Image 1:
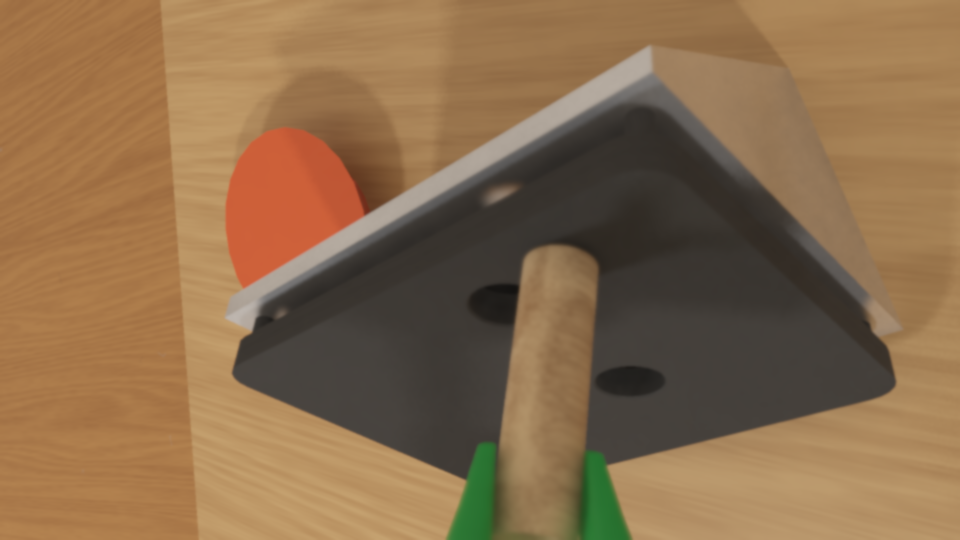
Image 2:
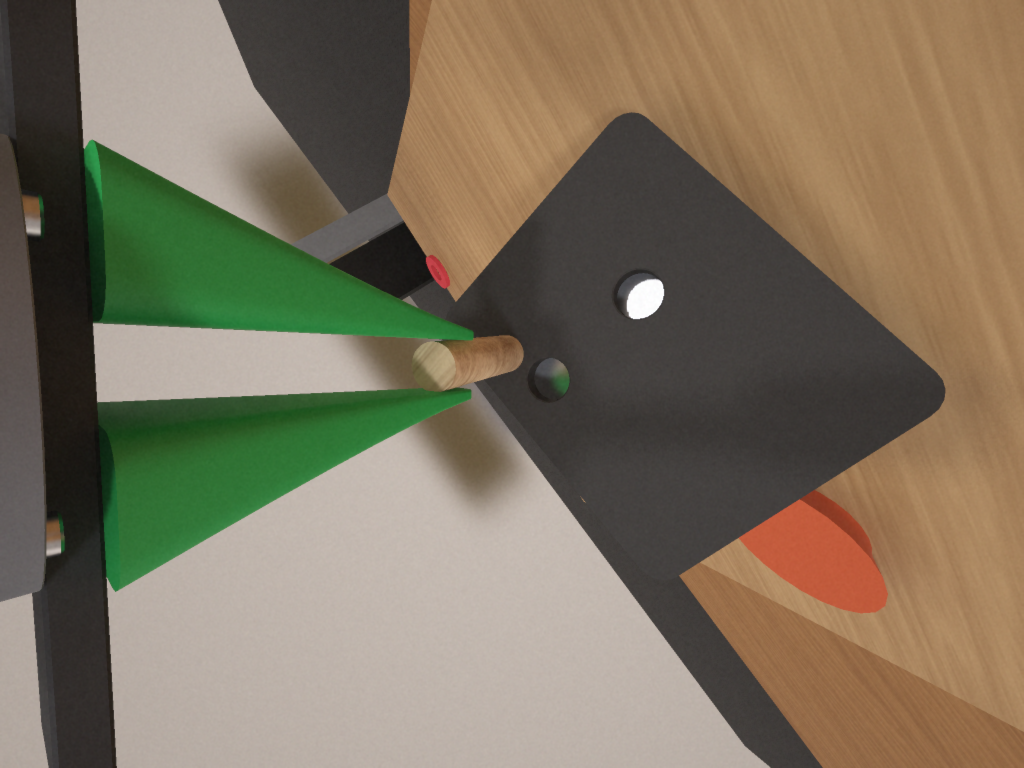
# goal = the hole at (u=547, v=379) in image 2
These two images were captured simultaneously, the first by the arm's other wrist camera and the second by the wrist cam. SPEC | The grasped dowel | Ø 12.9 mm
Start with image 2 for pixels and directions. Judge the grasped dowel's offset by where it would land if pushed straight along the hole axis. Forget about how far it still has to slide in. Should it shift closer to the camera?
Yes
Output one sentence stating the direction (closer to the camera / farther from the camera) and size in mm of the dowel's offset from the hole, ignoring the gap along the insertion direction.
The dowel is 14.3 mm farther from the camera.
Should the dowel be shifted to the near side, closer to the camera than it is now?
Yes
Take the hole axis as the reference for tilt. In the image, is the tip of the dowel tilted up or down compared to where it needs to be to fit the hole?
up
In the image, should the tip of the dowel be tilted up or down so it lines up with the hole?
down
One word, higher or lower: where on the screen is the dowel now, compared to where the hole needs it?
higher
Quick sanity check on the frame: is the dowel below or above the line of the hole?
Above
